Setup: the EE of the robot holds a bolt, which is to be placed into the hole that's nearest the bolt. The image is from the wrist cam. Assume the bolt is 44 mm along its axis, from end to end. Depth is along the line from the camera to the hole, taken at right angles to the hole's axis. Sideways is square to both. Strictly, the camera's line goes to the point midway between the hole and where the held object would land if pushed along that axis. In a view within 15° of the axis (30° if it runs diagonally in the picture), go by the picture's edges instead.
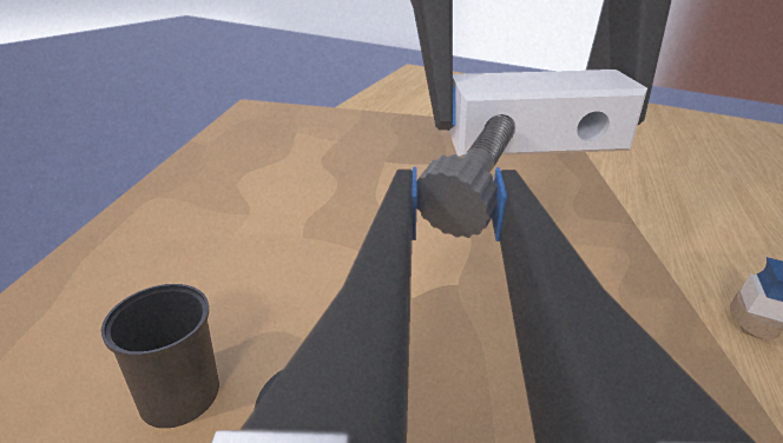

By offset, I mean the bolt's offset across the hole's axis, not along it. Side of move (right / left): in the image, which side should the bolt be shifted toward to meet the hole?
Left
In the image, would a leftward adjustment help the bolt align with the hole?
Yes
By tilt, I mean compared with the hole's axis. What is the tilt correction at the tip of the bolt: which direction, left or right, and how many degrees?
Left, 32.5°
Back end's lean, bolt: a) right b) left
b
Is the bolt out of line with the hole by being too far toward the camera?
Yes
